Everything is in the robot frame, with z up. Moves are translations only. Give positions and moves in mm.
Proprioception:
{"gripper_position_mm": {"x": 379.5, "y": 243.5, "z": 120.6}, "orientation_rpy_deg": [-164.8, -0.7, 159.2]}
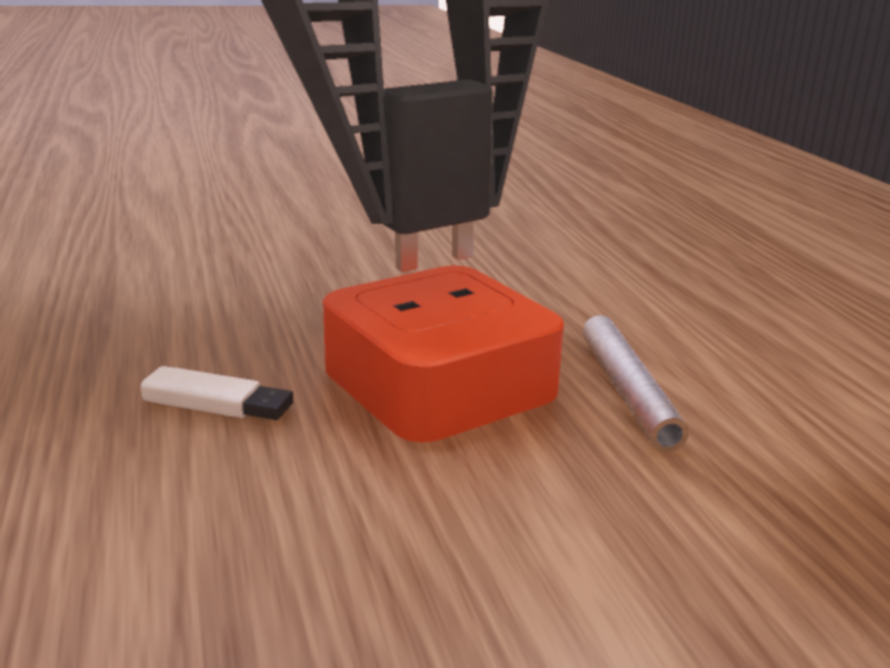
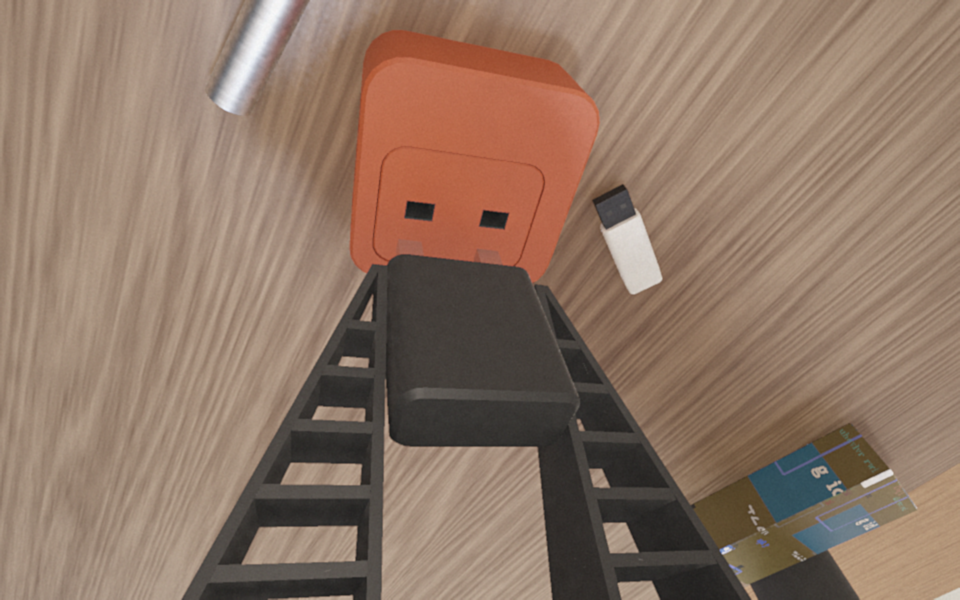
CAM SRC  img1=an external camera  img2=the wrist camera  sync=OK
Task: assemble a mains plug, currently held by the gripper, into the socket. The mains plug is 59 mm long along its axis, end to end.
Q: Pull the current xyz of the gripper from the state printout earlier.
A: {"x": 379.5, "y": 243.5, "z": 120.6}
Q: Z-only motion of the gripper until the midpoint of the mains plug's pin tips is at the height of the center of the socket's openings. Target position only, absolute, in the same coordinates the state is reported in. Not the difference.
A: {"x": 379.5, "y": 243.5, "z": 109.8}
